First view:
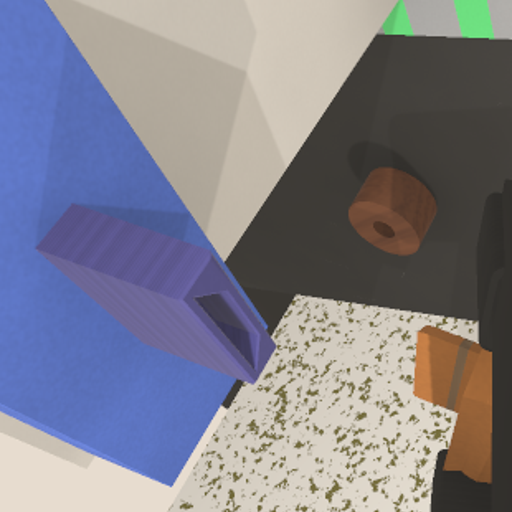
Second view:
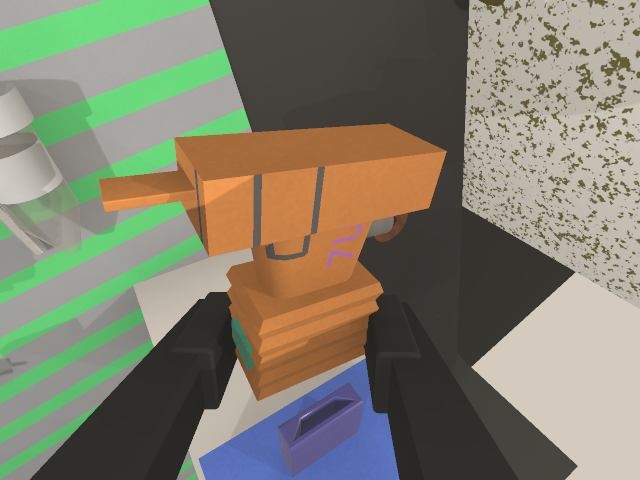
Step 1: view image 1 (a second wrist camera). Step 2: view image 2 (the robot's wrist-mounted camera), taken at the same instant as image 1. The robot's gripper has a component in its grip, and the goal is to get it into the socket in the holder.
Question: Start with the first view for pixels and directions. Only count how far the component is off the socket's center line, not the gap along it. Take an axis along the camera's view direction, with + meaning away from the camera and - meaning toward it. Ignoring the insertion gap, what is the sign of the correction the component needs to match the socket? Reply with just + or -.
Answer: +

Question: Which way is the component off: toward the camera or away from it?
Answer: Toward the camera, 5 mm.

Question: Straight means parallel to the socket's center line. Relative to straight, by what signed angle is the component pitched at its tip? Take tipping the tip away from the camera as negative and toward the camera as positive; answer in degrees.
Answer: +6.8°

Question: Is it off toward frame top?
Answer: Yes

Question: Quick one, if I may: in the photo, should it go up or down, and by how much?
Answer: Down, 4 mm

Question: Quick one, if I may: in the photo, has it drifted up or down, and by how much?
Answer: Up, 4 mm
